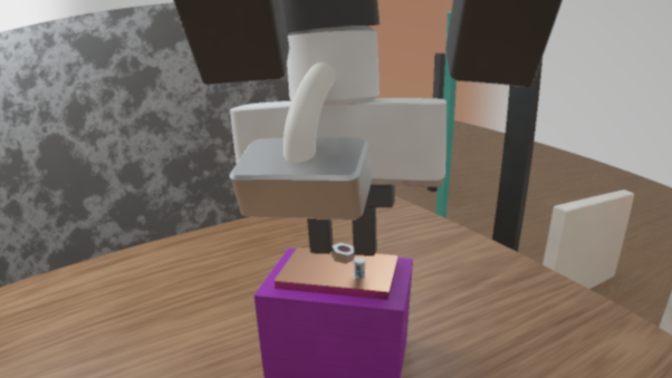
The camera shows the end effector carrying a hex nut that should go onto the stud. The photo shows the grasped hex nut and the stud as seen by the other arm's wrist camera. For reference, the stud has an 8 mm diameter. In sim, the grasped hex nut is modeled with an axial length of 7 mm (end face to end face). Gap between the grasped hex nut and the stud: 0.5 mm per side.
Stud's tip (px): (359, 260)
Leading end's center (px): (342, 258)
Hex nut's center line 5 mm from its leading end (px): (343, 251)
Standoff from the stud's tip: 2.9 mm
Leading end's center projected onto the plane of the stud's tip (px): (342, 262)

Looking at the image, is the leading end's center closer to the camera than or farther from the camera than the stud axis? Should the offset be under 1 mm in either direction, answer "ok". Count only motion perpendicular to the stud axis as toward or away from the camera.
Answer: Closer

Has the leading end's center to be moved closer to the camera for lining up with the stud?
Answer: No

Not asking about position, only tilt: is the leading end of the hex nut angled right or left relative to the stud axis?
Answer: Left

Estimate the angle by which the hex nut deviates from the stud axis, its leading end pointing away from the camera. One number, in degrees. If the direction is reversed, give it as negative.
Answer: 4
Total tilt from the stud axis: 11 degrees
